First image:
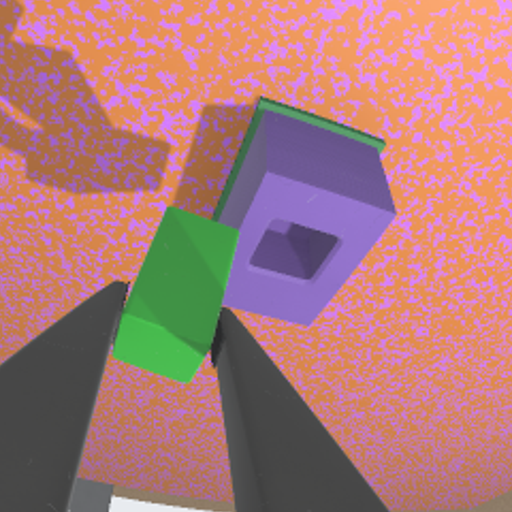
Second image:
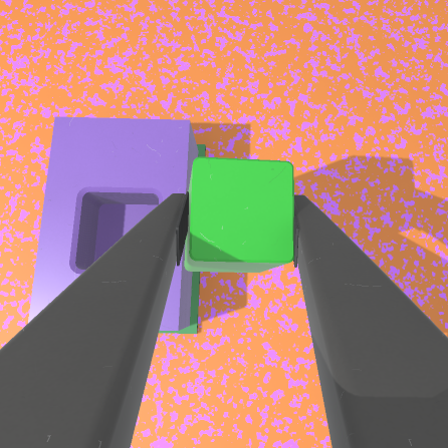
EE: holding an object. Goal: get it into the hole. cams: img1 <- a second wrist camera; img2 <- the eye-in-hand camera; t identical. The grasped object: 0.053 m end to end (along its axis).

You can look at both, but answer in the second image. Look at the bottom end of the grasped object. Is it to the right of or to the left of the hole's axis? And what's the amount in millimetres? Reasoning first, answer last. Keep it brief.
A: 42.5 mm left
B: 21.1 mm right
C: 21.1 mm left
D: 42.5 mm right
Tip at (225, 232), hole at (116, 230)
Gap along the axis ≈ 9.0 mm
Pushed straight in, it lands at (225, 235)
Its miss has a component of 109.1 px to the right
Scale that way ≈ 2.57 px/mm
Offset = 109.1 / 2.57 = 42.5 mm
Answer: D
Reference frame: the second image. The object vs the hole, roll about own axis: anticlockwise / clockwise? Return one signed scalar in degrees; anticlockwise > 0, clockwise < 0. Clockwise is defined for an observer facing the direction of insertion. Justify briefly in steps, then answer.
Across its tip, its midline runs from (187, 231) to (262, 233)
Matched to the hole, that would run from (187, 230) to (262, 233)
So it's rolled about 1° anticlockwise
Answer: 1
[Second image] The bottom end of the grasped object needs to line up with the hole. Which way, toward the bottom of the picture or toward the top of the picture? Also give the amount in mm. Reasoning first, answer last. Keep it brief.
Tip at (225, 232), hole at (116, 230)
Gap along the axis ≈ 9.0 mm
Pushed straight in, it lands at (225, 235)
Its miss has a component of 5.0 px toward the bottom of the picture
Scale that way ≈ 2.57 px/mm
Offset = 5.0 / 2.57 = 1.9 mm
Answer: 1.9 mm up
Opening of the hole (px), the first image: (292, 254)
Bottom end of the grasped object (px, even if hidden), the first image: (194, 242)
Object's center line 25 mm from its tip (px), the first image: (178, 289)
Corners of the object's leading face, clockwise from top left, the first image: (169, 205), (239, 230), (218, 275), (155, 252)
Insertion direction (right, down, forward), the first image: [0.14, -0.73, 0.66]
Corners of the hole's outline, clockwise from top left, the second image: (81, 190), (158, 192), (153, 270), (73, 269)
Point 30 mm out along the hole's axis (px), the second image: (96, 218)
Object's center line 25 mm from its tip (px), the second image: (232, 222)
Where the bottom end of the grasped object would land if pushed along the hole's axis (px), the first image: (197, 226)
